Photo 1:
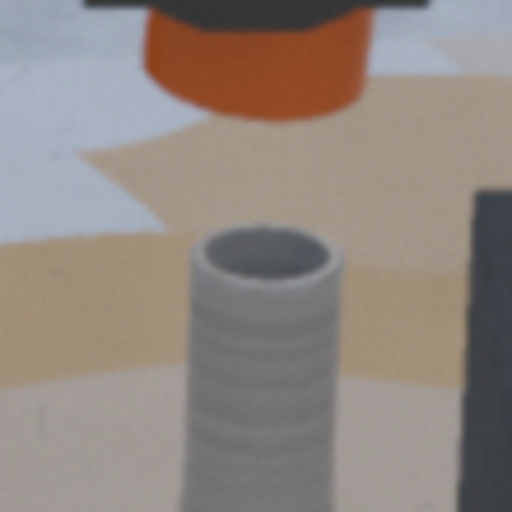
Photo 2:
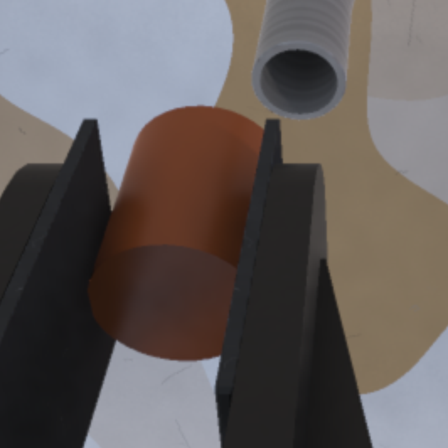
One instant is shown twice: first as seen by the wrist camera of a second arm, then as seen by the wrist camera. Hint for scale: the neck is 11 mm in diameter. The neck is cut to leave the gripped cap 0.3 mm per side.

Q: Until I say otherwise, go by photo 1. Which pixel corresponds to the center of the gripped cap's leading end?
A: (253,75)

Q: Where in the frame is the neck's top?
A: (266,253)

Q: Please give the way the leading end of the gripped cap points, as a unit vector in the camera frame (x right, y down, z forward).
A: [-0.10, 0.92, 0.38]

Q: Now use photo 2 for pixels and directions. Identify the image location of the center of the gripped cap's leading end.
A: (208,162)

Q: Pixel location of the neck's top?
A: (298,82)

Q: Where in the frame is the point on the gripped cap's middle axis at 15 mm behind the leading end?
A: (182,272)

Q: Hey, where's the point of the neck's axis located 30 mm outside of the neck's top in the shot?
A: (274,260)

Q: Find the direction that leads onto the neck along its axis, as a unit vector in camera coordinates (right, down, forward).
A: [0.00, -0.53, 0.85]

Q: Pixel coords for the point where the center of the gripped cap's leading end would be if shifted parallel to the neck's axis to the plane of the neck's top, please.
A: (229,71)

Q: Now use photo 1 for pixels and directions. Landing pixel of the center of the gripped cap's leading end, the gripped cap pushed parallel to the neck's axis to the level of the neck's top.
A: (244,301)

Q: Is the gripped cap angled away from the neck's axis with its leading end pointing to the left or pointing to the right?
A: Left

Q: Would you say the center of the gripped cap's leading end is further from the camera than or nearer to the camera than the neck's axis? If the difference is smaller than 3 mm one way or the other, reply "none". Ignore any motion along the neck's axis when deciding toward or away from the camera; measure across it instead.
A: Nearer
